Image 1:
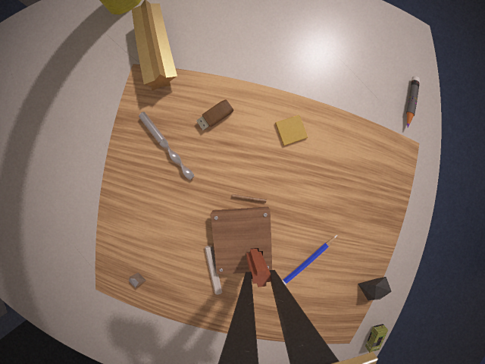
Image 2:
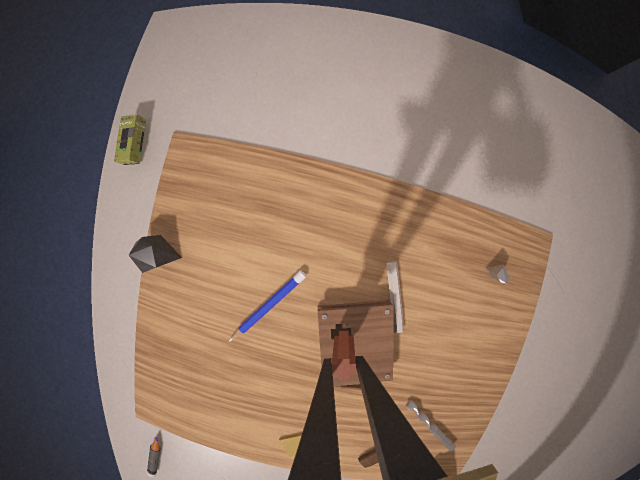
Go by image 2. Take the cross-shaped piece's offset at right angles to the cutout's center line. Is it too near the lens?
No
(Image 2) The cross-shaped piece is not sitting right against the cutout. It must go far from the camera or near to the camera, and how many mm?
Near to the camera, by 3.2 mm.
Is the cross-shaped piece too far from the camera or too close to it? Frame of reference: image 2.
Too far from the camera, by 3.2 mm.
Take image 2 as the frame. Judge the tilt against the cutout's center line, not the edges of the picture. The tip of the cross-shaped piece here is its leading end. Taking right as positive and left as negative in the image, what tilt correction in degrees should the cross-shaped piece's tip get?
-4°
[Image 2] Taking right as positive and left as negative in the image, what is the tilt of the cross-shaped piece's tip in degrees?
4°
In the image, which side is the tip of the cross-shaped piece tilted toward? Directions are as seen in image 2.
Right
